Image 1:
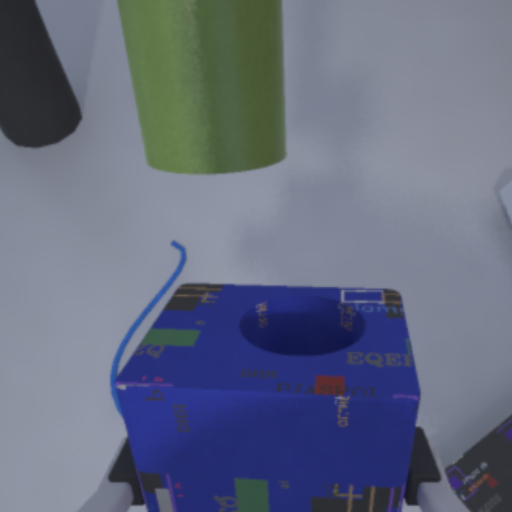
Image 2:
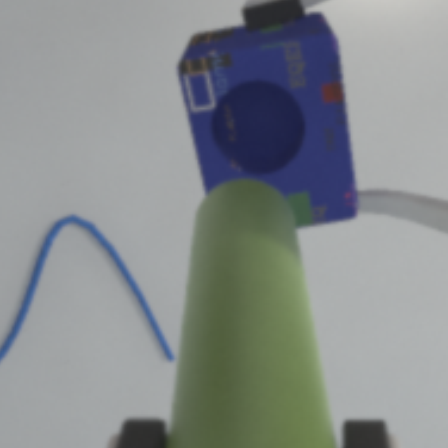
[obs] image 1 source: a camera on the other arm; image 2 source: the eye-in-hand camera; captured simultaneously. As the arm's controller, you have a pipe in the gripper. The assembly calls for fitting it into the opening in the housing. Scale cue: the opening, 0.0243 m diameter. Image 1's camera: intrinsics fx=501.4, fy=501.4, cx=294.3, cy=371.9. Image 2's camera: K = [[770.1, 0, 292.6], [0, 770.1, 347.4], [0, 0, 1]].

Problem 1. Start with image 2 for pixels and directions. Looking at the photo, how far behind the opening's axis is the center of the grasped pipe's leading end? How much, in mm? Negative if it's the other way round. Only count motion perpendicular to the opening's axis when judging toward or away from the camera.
+16
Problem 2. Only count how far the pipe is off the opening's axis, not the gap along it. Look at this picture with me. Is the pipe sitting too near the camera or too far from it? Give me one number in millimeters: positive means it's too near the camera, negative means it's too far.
-16 mm
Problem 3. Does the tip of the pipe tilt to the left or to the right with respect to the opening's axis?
left
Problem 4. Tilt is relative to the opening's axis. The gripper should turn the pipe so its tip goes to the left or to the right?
So the tip goes to the right.
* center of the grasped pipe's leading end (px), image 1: (217, 156)
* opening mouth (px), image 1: (302, 322)
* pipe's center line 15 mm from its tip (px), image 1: (206, 53)
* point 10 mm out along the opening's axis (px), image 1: (302, 274)
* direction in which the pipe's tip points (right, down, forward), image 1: [0.02, 0.82, 0.58]
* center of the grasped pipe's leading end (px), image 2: (244, 228)
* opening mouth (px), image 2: (258, 128)
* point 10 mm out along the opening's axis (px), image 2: (258, 139)
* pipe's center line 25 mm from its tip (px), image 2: (246, 272)
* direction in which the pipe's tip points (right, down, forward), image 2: [-0.07, -0.51, 0.86]
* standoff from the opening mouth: 29 mm
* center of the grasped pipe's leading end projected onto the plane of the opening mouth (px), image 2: (246, 188)
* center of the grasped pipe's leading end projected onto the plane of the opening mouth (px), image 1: (230, 306)
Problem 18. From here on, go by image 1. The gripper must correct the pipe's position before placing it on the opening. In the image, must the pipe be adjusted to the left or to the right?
To the right
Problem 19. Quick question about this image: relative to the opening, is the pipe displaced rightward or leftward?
It's displaced leftward.
